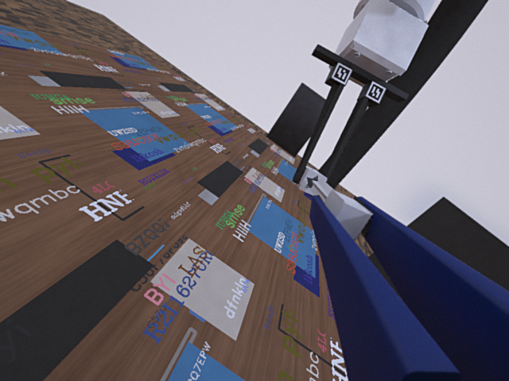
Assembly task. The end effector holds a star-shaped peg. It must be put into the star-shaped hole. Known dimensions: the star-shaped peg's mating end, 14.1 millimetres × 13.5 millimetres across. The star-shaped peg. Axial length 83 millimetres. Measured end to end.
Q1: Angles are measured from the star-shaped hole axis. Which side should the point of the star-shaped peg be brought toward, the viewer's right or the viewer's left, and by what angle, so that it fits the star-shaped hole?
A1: The viewer's left, 3°
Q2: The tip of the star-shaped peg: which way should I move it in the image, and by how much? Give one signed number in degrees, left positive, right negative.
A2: 3°
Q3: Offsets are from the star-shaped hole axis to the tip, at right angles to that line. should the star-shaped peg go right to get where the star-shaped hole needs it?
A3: no
